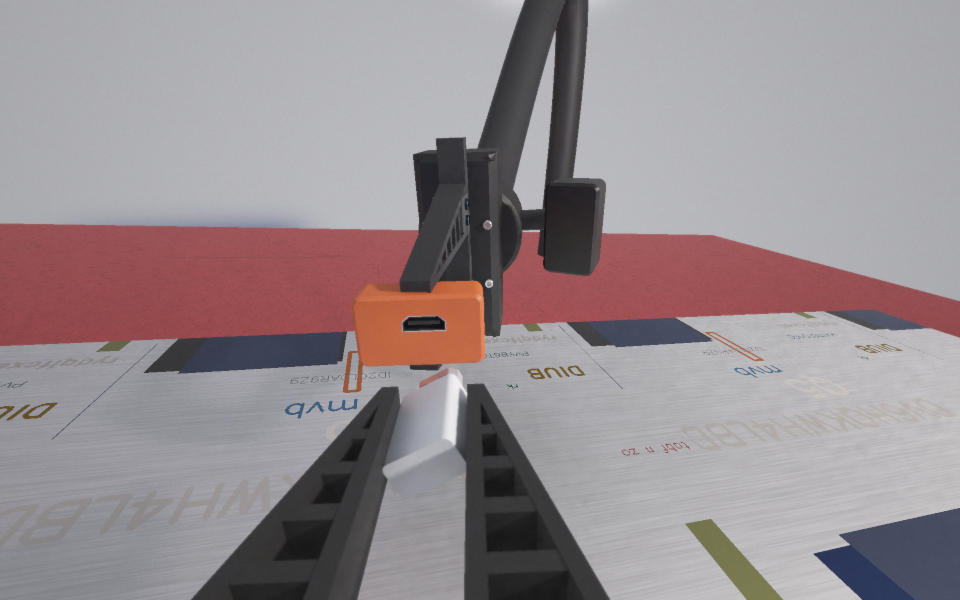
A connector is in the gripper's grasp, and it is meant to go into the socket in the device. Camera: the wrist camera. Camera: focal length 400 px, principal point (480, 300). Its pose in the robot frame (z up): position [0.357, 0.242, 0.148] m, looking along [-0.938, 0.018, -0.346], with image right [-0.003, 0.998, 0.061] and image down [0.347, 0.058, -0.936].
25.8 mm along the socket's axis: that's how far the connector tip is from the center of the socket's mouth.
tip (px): (438, 380)
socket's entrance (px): (423, 323)
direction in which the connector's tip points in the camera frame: [-0.02, -0.34, 0.94]
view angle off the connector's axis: 31 degrees
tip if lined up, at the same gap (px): (414, 358)
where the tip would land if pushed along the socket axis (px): (443, 341)
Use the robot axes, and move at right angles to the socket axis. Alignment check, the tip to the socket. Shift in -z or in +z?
+z
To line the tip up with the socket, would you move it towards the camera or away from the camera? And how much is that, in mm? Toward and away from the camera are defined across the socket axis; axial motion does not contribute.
towards, 5.5 mm
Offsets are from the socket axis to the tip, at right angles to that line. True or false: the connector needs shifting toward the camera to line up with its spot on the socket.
True
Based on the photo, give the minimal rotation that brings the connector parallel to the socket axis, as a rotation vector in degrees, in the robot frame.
[0, 0, 0]
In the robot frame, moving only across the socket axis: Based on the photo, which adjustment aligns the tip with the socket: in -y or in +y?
-y
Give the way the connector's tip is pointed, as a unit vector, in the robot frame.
[-1.00, -0.03, -0.01]
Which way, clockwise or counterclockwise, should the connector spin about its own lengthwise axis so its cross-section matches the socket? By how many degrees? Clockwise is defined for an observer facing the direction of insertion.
clockwise, 27 degrees
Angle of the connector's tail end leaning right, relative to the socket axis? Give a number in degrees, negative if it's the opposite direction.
0
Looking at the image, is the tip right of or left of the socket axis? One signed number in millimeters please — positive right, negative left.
8.1
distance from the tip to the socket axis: 9.8 mm
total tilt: 0 degrees
